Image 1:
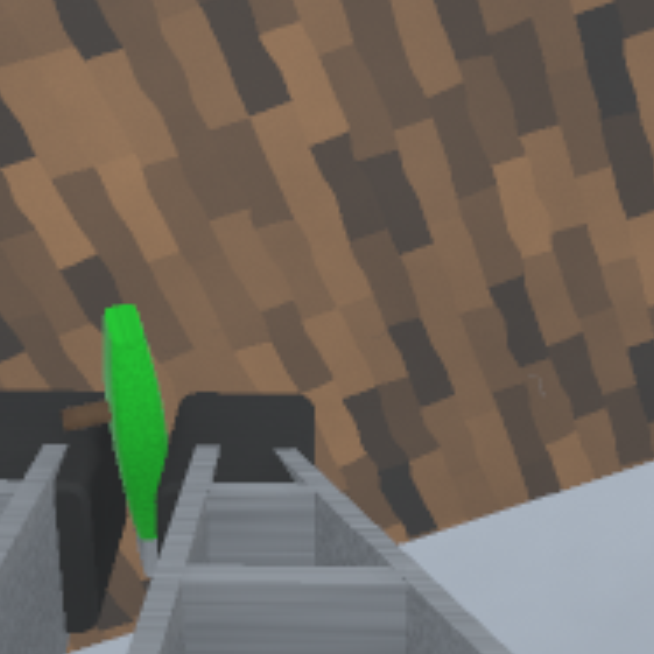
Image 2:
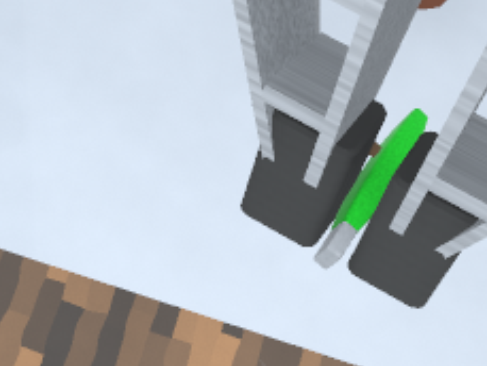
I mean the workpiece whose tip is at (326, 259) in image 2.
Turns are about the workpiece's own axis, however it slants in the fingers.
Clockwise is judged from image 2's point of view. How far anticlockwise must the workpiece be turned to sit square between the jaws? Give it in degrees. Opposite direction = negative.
18

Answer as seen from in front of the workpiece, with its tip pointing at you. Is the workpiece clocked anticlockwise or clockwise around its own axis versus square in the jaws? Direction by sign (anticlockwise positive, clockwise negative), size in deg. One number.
-18

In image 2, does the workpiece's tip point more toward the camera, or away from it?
toward

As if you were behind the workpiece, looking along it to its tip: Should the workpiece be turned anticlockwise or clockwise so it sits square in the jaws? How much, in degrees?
18 degrees clockwise

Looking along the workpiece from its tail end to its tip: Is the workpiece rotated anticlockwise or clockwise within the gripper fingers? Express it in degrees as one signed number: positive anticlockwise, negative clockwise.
18
